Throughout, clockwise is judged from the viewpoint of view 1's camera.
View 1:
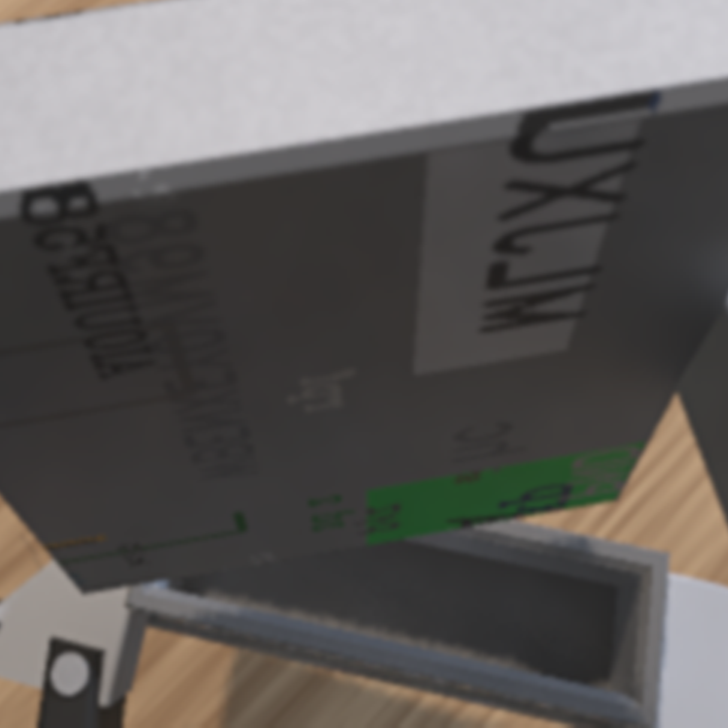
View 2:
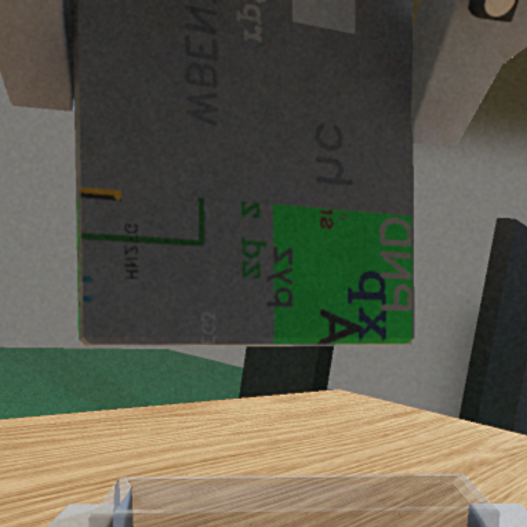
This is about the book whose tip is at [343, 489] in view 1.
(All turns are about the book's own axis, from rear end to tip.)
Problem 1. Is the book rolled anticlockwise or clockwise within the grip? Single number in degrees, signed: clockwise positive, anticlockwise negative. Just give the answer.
-11
